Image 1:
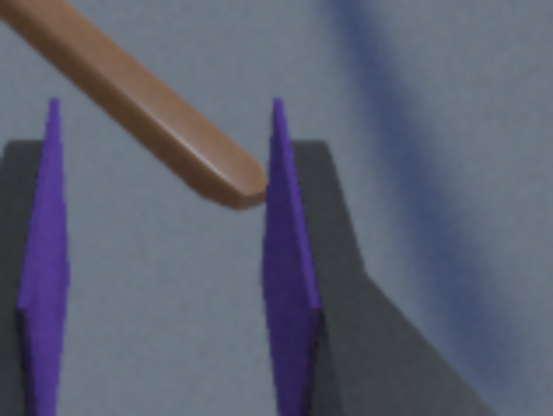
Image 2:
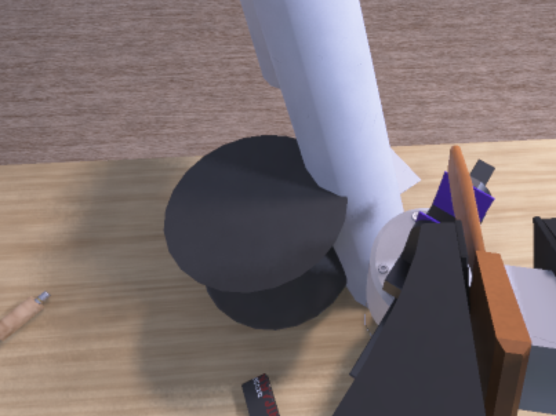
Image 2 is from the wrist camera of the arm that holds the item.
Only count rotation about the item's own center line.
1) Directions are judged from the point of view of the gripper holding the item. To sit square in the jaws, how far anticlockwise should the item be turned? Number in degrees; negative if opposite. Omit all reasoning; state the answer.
10

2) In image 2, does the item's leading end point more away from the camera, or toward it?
away
